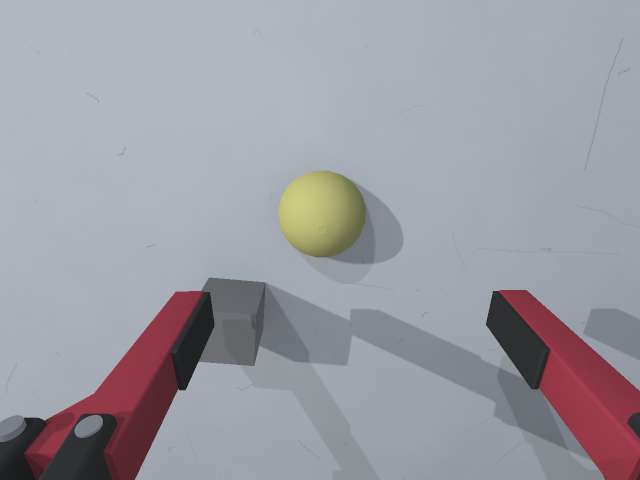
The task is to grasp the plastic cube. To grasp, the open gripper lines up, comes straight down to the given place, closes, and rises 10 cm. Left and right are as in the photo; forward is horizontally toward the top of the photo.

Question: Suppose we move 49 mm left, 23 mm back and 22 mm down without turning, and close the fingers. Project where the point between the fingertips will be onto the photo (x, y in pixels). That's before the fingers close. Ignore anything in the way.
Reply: (227, 325)

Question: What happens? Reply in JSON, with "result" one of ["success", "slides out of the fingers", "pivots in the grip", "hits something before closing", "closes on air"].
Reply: {"result": "success"}
